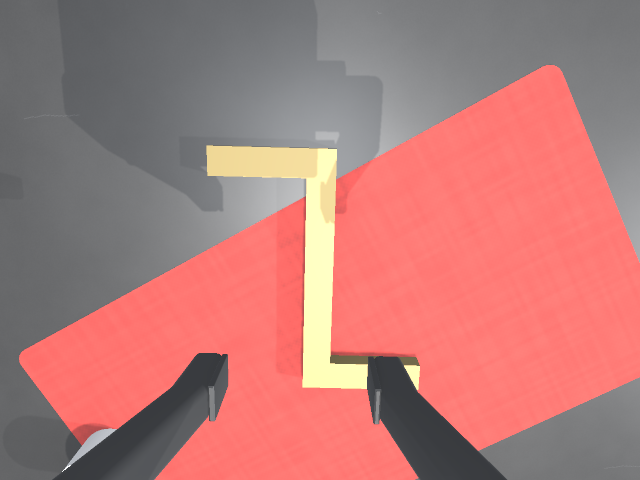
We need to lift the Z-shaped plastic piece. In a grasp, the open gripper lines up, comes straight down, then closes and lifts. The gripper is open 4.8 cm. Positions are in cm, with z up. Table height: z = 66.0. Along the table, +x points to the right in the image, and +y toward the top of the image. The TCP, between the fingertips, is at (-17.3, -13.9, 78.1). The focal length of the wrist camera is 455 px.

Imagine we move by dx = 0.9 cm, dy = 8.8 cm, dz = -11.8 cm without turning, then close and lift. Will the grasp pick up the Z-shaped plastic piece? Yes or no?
No

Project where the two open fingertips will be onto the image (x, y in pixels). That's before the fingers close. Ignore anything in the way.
(280, 118) and (366, 120)
